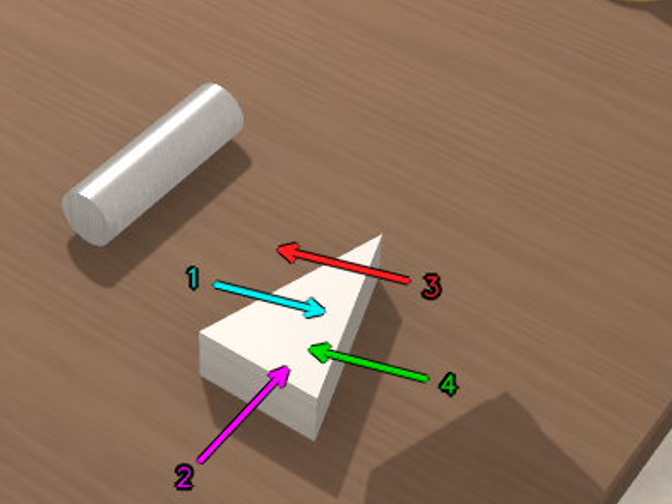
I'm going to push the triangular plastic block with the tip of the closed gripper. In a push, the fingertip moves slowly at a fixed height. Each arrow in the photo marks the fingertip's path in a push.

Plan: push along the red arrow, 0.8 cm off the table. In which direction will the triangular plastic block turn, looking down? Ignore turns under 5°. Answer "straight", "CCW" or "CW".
CCW

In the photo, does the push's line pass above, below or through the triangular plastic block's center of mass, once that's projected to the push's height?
Above it

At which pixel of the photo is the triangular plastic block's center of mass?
[300, 340]

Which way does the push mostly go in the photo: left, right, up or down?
left

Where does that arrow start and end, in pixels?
From [407, 280] to [280, 249]
